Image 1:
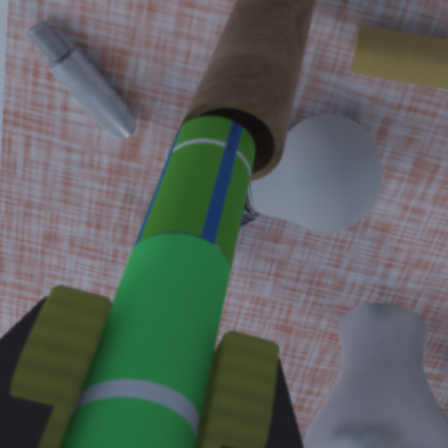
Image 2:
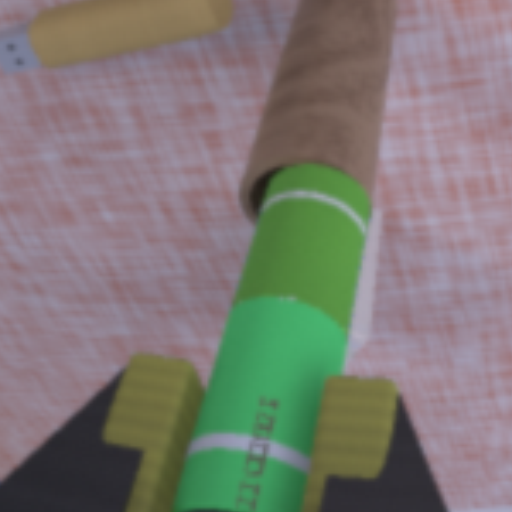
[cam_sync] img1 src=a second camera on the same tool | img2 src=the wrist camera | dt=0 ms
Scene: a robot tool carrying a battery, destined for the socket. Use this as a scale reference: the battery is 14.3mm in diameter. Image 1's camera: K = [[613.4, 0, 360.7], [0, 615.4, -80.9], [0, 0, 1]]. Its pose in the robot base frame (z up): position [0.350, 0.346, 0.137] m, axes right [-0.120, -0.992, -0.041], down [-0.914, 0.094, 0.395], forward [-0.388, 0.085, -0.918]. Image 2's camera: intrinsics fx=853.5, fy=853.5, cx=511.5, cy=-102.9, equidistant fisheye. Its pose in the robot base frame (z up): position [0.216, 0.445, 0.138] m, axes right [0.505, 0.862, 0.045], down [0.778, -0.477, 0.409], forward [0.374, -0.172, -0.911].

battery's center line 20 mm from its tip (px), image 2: [291, 314]
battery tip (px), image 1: [215, 146]

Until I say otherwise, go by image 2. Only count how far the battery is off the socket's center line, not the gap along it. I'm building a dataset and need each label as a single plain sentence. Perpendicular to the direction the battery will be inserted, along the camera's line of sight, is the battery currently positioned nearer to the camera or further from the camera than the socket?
It is positioned nearer to the camera.

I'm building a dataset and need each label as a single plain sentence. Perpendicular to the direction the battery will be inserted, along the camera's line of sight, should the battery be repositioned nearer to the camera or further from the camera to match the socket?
It should be repositioned further from the camera.
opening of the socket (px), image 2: [304, 205]
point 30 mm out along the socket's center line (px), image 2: [269, 385]

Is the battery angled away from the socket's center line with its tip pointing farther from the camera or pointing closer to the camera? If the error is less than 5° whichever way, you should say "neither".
neither

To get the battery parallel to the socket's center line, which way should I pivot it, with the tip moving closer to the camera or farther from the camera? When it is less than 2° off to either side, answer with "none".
none
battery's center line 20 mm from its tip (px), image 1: [185, 248]
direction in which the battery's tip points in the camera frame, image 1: [0.00, -0.41, 0.91]
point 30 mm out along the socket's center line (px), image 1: [177, 309]
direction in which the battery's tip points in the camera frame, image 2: [0.00, -0.41, 0.91]
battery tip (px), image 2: [319, 200]
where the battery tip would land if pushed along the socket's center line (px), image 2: [320, 198]

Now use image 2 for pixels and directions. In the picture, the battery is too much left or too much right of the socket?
Too much right
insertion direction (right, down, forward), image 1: [0.04, -0.40, 0.92]
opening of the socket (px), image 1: [231, 143]
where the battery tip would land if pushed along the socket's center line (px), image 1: [215, 144]

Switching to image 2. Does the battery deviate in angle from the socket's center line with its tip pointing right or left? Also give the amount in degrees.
2° right

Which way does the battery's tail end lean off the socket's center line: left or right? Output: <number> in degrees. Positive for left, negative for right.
2

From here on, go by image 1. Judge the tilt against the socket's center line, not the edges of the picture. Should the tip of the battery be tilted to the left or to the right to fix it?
The tip should be tilted to the right.
